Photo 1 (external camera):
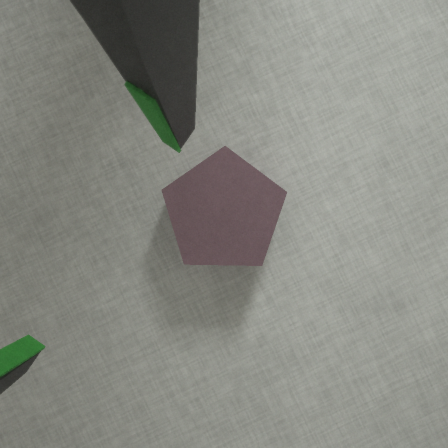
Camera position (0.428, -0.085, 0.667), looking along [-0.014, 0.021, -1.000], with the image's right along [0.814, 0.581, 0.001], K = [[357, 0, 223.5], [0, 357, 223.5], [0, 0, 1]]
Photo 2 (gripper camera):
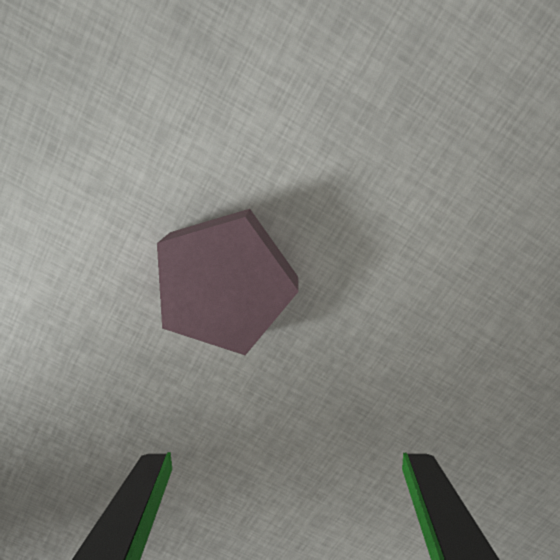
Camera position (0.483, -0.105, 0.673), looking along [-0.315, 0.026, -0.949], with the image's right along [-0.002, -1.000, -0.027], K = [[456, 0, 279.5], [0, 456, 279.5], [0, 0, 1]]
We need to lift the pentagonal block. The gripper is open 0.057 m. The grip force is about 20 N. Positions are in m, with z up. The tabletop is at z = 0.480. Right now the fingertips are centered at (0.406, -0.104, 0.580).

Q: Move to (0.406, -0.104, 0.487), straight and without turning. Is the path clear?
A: No

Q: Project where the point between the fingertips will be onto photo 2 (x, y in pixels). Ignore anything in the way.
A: (289, 315)
